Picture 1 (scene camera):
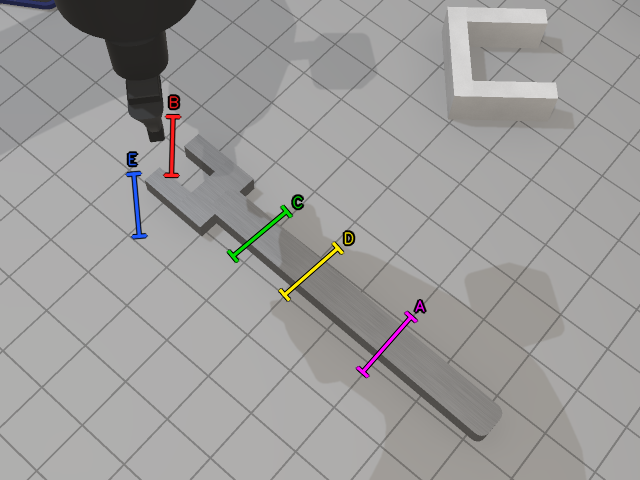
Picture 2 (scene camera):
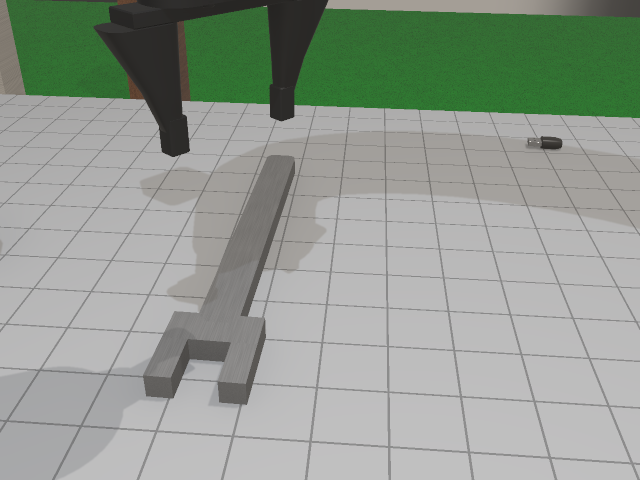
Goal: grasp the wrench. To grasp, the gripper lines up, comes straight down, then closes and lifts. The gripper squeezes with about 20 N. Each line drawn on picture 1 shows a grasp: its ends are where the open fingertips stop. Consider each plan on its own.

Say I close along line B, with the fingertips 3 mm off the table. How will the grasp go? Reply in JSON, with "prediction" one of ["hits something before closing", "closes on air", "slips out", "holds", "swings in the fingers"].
{"prediction": "hits something before closing"}

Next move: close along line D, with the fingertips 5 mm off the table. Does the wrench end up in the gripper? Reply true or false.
true
